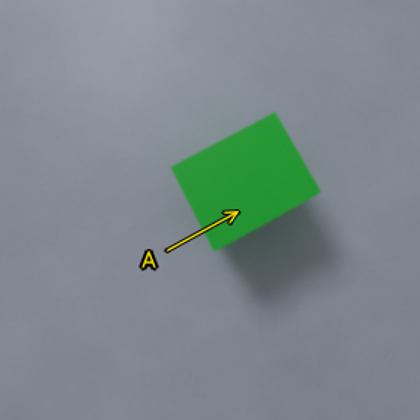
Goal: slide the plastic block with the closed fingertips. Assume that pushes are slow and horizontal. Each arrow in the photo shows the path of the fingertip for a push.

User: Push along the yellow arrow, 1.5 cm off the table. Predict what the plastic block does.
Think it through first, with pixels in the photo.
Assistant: The push goes from [167, 250] to [237, 212].
In the photo, it goes mostly right.
The center of mass is at [245, 186].
The push's line passes below the center of mass.
Pushing right, below the center of mass, turns it counterclockwise.
Answer: It slides, and turns counterclockwise by about 30° (seen from above).
